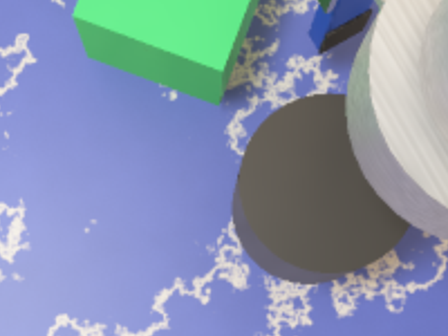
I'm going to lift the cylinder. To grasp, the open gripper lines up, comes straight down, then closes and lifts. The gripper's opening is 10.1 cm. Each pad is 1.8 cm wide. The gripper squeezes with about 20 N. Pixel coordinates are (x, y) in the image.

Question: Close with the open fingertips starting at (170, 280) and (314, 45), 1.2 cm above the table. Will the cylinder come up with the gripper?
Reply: No
